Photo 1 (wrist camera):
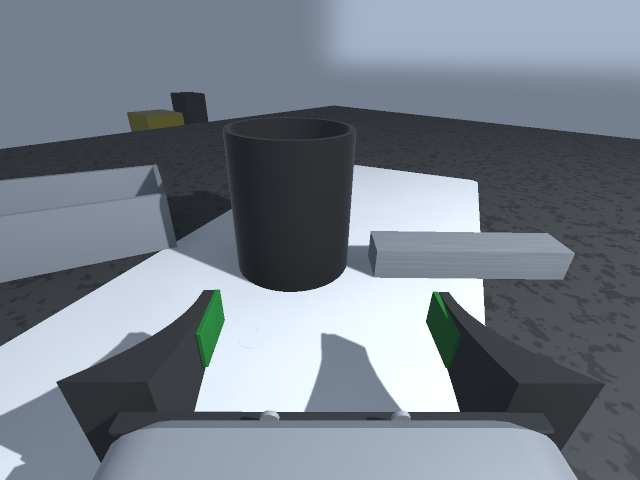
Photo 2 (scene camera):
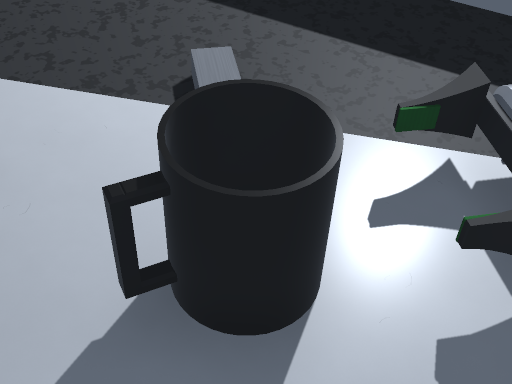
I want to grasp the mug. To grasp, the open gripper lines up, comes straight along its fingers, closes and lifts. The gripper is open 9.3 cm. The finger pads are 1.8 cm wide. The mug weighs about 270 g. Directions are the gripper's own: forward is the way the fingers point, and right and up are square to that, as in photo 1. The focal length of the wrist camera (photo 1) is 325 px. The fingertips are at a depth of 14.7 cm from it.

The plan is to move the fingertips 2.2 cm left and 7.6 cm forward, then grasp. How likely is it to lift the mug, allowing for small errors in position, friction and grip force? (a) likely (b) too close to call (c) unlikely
c

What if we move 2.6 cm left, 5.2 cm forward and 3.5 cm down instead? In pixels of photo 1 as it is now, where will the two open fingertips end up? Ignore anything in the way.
[208, 294] and [354, 295]

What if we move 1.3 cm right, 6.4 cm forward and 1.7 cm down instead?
[271, 261] and [414, 262]

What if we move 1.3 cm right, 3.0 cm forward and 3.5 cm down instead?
[265, 318] and [423, 319]

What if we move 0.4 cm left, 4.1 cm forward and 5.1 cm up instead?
[222, 167] and [413, 170]
